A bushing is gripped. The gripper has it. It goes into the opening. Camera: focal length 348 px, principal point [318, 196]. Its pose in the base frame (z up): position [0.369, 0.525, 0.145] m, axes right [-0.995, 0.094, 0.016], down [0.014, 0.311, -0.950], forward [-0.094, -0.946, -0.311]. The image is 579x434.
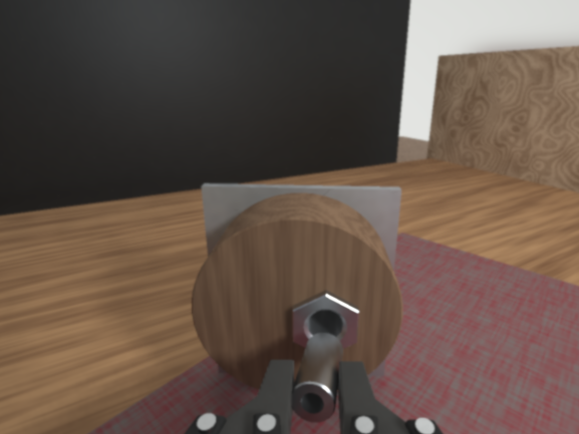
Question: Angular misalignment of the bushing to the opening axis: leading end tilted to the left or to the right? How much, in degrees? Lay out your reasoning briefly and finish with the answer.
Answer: Leading end at [324, 349]
20 mm back along its center line: [315, 389]
If it were straight, that would be at [325, 397]
The difference has a component of 9.5 px to the left
At about 3.26 px/mm, that's 9.5 / 3.26 = 2.9 mm
Its rear end leans asin(2.9 / 20) = 8° that way, so its leading end points to the right
Final answer: Right, 8°
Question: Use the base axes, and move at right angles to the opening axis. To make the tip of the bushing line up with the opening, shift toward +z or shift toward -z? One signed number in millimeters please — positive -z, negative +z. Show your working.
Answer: Move to the right ≈ 0.3 mm, along [-0.99, 0.10, 0.03]
Move further from the camera ≈ -3.5 mm, along [-0.03, 0.00, -1.00]
z: 0.3 × 0.03 + -3.5 × -1.0 = 3.5 mm
Final answer: -3.5
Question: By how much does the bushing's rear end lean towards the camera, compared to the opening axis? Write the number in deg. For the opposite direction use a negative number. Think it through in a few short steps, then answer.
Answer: Leading end at [324, 349]
20 mm back along its center line: [315, 389]
If it were straight, that would be at [325, 397]
The difference has a component of 7.0 px nearer to the camera
At about 2.52 px/mm, that's 7.0 / 2.52 = 2.8 mm
Its rear end leans asin(2.8 / 20) = 8° that way, so its leading end points further from the camera
Final answer: 8
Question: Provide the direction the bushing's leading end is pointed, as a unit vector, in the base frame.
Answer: [-0.25, -0.96, -0.13]
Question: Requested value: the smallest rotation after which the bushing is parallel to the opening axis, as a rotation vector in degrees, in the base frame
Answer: [-8, 1, 9]
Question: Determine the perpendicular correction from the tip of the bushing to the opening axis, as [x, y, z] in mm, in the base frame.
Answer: [-0.2, 0.0, 3.5]
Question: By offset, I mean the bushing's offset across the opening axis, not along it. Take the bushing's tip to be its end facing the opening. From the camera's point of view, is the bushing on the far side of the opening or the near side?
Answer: The far side
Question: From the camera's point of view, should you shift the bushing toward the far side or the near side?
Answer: The near side
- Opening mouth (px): [325, 327]
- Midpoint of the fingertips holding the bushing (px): [316, 377]
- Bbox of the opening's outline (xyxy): [307, 312, 343, 342]
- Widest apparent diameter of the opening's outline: 36 px
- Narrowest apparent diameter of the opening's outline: 30 px
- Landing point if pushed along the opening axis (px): [324, 335]
